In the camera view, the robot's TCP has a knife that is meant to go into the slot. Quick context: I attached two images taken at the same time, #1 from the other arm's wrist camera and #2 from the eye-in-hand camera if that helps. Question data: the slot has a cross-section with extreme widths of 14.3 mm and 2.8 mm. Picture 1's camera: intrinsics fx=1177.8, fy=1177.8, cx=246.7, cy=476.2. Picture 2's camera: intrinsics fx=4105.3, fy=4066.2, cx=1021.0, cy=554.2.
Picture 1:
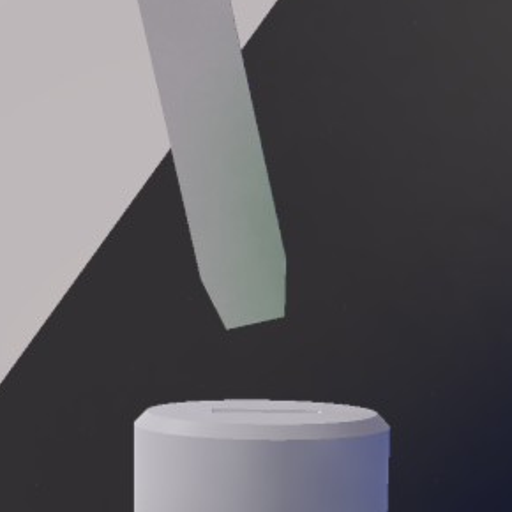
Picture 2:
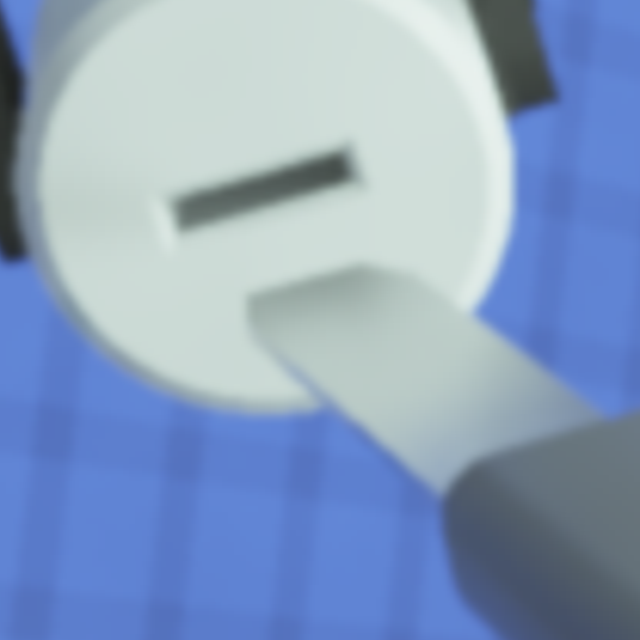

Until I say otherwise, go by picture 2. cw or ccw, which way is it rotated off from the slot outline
cw
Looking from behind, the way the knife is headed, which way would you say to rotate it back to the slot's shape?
Counterclockwise.
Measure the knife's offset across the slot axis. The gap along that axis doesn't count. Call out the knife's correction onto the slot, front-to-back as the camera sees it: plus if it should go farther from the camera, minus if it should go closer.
-4 mm
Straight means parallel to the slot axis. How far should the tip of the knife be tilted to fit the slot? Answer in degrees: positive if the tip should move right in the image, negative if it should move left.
+13°
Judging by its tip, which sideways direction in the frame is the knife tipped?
Left
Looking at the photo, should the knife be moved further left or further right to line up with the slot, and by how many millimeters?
Further left, 3 mm
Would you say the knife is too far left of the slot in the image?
No
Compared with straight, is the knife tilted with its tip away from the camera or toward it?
It's tilted with its tip away from the camera.
